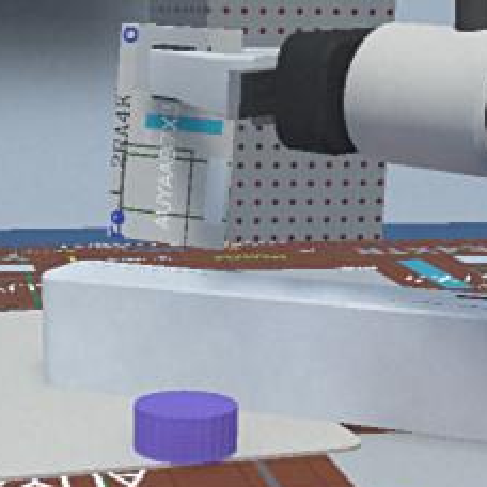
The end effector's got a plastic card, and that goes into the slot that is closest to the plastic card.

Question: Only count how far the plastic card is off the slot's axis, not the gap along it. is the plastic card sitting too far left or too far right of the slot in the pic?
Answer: too far right

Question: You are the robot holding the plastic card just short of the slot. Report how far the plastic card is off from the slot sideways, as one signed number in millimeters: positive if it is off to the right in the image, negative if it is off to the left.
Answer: +6.4 mm

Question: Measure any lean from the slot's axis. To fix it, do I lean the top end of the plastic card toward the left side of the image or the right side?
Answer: Left side

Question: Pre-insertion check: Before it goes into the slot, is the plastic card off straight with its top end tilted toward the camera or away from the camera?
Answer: Its top end is tilted 4° away from the camera.

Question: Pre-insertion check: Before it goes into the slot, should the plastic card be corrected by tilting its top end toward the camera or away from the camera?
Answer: Its top end should be tilted 4° toward the camera.
